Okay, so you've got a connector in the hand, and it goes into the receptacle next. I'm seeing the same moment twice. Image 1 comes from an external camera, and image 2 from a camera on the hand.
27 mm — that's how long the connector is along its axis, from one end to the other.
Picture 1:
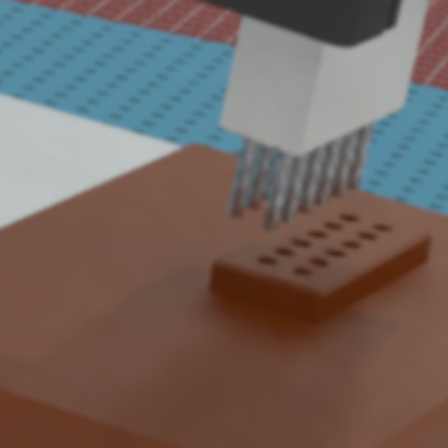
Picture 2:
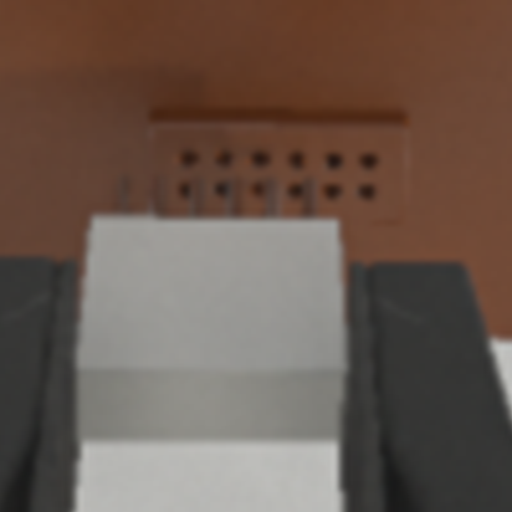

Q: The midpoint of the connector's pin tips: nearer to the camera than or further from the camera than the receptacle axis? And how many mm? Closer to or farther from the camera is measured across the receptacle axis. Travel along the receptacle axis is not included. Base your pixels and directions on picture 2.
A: 1.4 mm nearer

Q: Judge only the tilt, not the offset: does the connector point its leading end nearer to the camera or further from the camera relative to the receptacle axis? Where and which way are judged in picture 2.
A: Nearer

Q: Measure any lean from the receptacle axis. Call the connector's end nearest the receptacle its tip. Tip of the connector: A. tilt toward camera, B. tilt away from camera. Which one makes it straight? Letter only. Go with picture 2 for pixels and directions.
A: B

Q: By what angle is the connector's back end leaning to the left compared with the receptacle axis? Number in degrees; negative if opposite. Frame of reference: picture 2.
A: 0

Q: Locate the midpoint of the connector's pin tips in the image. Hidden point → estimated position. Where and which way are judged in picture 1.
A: [294, 200]

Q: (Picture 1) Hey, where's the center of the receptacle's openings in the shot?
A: [326, 243]

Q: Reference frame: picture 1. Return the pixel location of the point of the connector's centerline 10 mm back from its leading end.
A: [318, 96]

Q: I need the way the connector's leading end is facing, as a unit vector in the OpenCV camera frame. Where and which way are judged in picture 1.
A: [-0.18, 0.90, 0.40]

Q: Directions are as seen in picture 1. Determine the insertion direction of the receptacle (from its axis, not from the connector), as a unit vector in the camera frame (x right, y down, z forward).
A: [-0.13, 0.92, 0.38]

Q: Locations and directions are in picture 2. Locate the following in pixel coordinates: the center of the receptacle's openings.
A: [278, 176]

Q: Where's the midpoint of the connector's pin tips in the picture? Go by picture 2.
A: [215, 196]

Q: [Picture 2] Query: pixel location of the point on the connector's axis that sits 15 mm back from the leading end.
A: [213, 307]

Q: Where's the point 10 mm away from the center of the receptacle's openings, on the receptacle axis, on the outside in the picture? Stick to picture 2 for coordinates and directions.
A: [279, 239]

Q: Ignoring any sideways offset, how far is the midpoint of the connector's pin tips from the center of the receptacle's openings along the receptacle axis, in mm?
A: 5.2 mm

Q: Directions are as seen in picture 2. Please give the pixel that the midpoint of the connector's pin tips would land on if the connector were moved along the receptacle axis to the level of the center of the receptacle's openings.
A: [216, 164]

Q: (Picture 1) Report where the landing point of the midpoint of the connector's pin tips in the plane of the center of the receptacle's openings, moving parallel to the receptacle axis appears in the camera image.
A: [285, 254]
